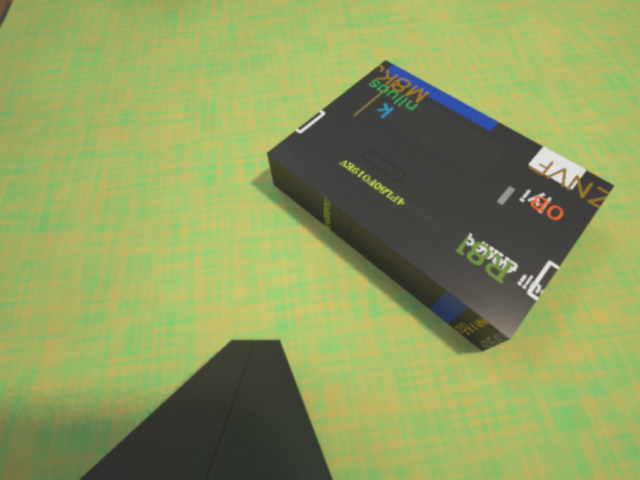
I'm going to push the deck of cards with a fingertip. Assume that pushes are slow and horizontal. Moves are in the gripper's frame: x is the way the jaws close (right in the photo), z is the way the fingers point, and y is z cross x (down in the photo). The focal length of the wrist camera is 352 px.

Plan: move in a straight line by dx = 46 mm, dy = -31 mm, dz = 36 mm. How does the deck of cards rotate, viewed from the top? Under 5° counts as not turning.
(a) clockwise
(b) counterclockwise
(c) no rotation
c
